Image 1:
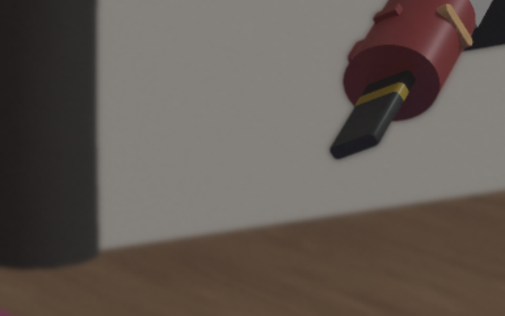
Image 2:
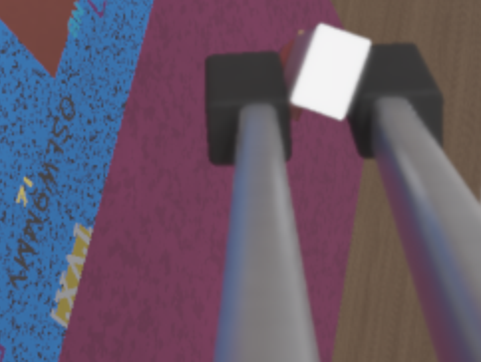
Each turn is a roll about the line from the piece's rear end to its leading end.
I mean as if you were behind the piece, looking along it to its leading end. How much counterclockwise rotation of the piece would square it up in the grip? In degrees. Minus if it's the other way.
23.1
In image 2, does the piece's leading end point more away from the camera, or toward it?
Away
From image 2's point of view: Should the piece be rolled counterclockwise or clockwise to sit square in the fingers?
Counterclockwise
